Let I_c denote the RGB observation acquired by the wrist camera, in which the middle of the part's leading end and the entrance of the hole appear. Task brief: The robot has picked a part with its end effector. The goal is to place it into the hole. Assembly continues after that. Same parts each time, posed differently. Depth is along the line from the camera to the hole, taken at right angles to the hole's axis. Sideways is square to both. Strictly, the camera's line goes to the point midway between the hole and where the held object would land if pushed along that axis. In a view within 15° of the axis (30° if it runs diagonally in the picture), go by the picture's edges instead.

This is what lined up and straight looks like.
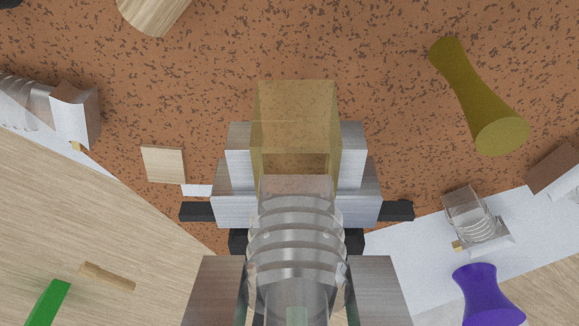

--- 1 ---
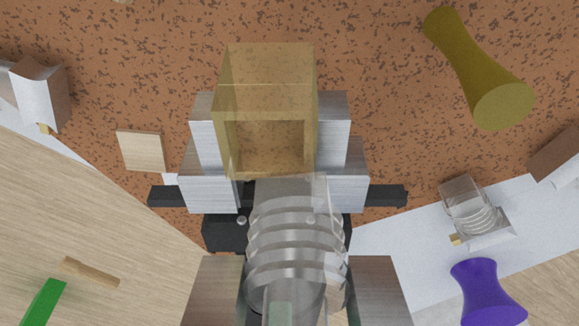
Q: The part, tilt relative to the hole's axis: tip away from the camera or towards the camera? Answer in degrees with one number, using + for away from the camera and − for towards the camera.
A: 0
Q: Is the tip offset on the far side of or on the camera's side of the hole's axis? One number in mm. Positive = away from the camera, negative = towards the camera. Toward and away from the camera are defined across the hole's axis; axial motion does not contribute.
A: 20.0
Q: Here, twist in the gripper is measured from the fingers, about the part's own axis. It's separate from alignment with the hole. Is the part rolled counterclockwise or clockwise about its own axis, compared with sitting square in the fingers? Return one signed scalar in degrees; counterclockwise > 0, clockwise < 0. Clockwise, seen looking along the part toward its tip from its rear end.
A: 9

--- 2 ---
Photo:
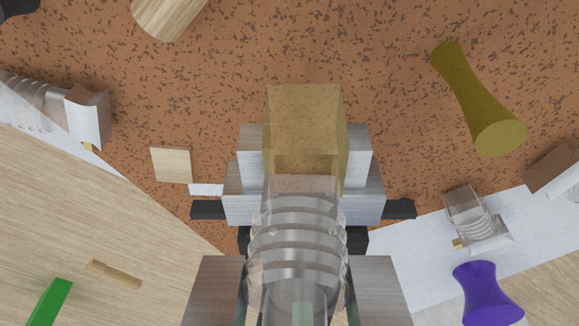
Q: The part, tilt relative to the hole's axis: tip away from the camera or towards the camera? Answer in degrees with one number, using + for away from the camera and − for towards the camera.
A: 0
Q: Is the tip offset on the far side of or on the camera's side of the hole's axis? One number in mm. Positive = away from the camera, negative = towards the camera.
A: -6.4
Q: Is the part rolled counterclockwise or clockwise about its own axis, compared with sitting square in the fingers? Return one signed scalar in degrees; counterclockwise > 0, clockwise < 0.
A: 0

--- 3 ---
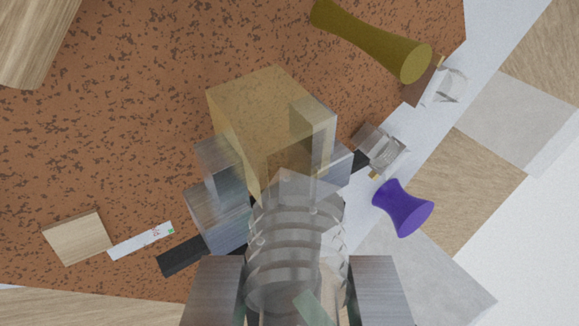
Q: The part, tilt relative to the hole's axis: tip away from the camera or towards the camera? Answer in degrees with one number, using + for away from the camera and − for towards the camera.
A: 17
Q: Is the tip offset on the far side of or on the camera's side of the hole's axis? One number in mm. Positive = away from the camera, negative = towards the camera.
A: 1.3
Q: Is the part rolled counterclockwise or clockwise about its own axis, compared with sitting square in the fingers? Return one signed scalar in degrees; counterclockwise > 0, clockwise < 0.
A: -27

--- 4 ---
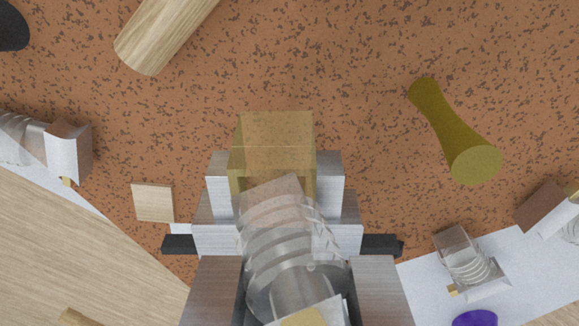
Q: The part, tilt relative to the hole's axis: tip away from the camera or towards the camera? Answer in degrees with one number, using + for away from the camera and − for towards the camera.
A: 2
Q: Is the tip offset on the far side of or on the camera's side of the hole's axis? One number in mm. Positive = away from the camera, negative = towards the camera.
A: -2.8
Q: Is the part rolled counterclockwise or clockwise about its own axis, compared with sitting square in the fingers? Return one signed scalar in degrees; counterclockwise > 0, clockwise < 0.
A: 14

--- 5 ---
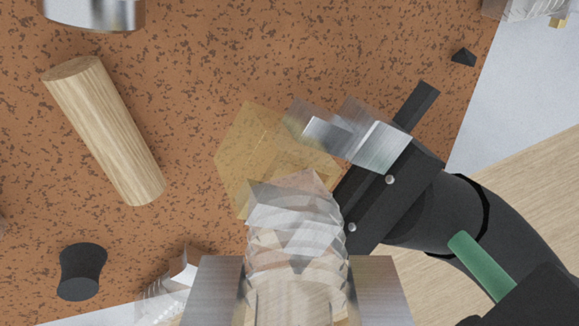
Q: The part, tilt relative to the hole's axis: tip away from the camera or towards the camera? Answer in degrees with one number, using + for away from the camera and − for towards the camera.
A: 0
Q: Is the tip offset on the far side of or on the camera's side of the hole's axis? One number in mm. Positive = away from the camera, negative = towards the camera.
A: -6.4
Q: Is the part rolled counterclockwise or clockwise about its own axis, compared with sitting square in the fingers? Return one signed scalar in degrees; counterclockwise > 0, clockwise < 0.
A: 26

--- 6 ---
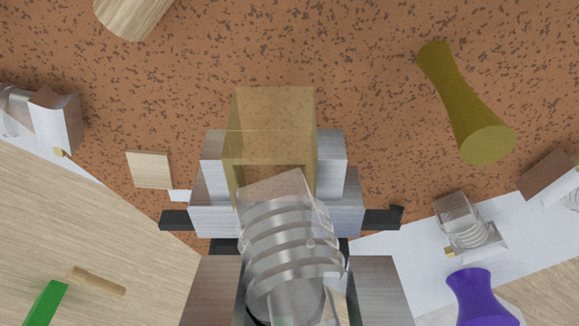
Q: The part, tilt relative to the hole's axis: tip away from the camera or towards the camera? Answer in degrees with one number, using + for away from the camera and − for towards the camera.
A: 1
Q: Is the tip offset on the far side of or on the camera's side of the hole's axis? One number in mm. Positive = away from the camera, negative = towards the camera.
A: 0.8
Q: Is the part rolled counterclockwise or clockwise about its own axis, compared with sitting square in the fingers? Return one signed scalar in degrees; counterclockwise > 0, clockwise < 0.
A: 15
